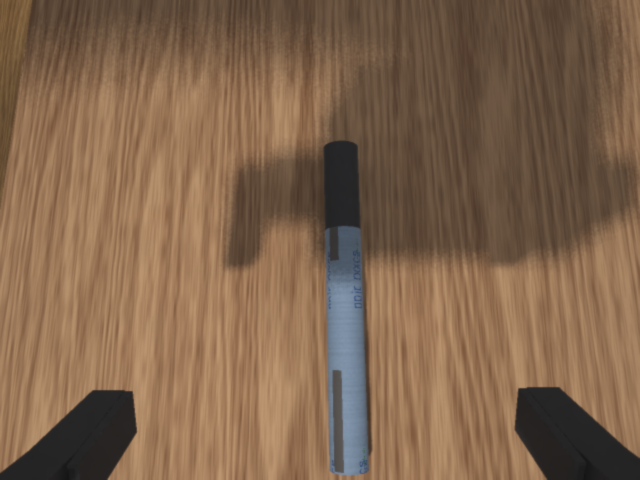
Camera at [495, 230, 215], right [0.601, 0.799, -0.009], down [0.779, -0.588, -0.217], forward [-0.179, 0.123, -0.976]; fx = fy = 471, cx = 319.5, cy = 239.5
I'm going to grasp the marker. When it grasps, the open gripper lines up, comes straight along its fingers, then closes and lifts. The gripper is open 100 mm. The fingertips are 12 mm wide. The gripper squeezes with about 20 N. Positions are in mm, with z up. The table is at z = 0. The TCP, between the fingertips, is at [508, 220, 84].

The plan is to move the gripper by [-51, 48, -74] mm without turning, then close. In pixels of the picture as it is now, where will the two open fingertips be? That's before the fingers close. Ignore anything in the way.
[232, 225] and [454, 223]

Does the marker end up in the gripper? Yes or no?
Yes

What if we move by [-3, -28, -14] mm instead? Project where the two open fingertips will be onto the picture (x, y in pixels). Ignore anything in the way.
[65, 456] and [414, 454]

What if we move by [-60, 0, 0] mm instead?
[24, 234] and [373, 231]

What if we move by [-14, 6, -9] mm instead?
[139, 352] and [486, 350]

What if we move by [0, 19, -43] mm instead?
[227, 360] and [507, 358]

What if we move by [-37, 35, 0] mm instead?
[171, 223] and [519, 220]

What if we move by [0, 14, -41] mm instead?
[215, 369] and [498, 367]

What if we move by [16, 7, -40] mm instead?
[223, 420] and [516, 419]
